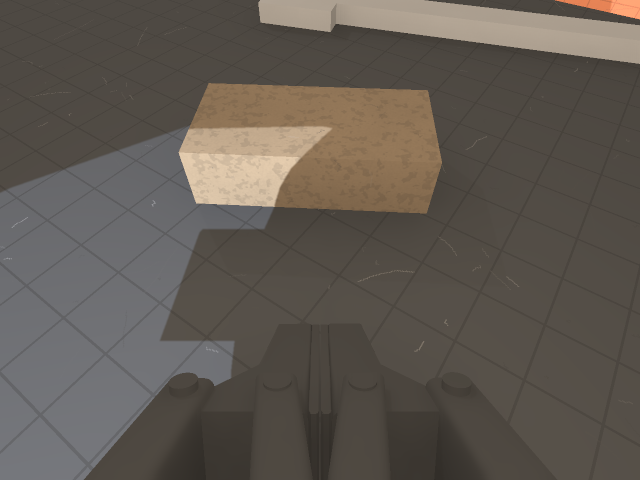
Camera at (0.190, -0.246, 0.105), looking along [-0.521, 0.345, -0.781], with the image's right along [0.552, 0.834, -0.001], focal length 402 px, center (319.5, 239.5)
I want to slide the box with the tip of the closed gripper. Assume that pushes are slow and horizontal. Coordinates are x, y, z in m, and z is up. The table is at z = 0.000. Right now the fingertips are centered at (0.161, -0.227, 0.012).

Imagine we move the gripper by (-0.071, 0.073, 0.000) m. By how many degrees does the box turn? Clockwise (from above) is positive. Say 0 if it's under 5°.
-48

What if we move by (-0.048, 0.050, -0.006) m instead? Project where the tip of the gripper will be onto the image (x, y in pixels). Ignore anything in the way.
(363, 186)

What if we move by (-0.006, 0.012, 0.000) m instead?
(346, 322)

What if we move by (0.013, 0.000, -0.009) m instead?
(349, 427)
